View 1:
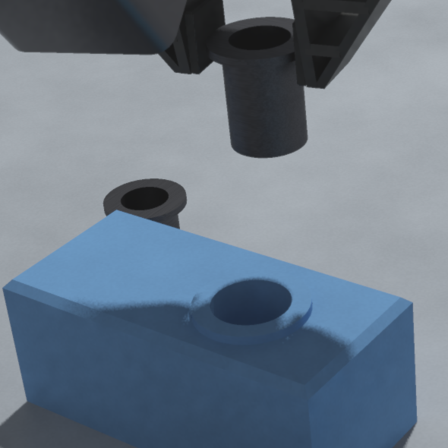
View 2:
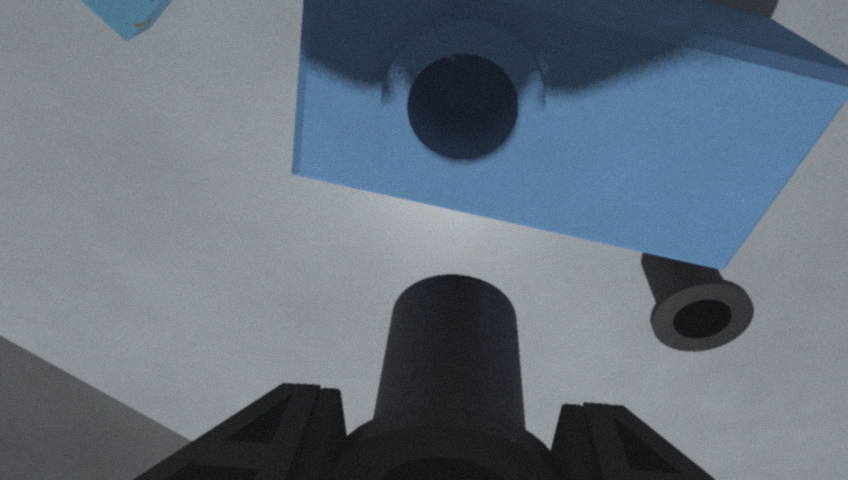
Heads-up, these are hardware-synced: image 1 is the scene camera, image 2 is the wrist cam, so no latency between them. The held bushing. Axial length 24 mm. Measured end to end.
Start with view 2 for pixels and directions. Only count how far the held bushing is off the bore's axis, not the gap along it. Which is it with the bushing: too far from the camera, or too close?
Too far from the camera, 17 mm.
